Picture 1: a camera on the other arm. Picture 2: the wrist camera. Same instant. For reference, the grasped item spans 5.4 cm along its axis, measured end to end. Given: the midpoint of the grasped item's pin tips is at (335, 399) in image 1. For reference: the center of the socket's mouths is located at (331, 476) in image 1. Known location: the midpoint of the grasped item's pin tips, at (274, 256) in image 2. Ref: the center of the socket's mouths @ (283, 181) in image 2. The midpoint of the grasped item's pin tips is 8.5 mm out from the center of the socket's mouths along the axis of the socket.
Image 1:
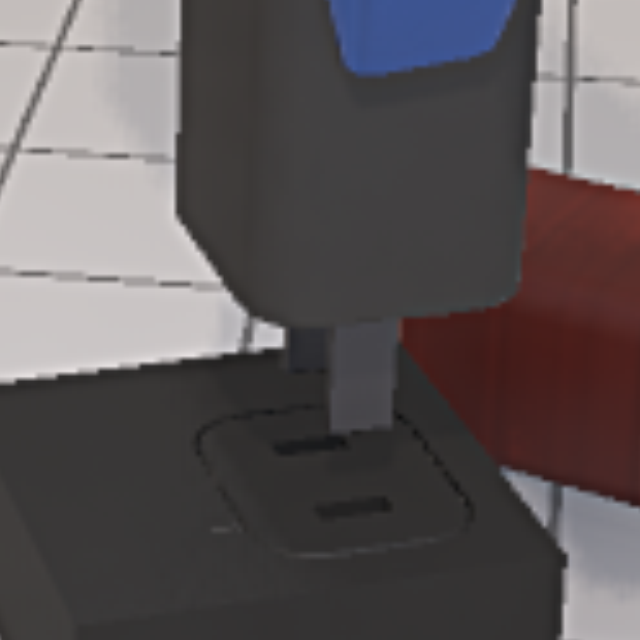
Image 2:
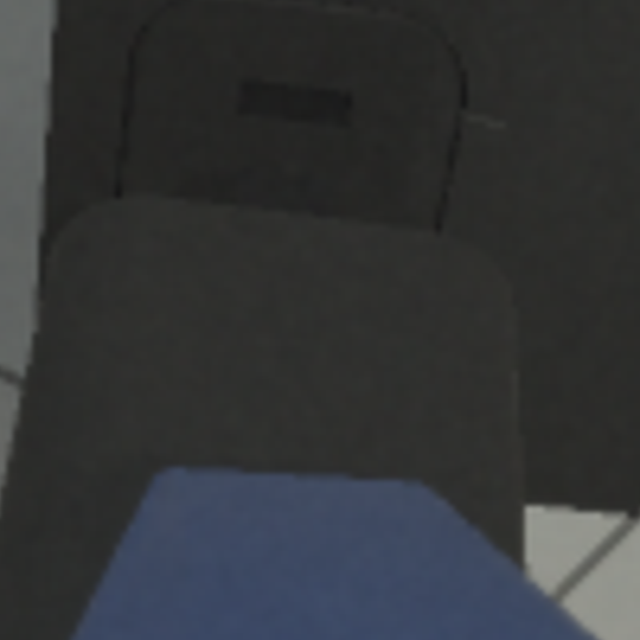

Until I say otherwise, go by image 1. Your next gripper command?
It's lined up and straight, so guide it straight in.
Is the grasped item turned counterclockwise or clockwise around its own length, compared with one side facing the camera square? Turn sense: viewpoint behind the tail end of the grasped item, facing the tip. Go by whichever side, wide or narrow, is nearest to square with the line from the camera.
Counterclockwise
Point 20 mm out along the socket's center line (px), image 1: (338, 297)
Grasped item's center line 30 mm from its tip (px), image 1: (349, 121)
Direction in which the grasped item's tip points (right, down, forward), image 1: [-0.01, 0.92, 0.39]
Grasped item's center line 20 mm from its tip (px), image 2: (259, 451)
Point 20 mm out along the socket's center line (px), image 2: (272, 359)
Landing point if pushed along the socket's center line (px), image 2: (279, 184)
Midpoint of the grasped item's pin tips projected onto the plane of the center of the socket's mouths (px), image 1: (332, 474)
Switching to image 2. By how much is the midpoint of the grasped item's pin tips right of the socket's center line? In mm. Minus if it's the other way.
-0.3
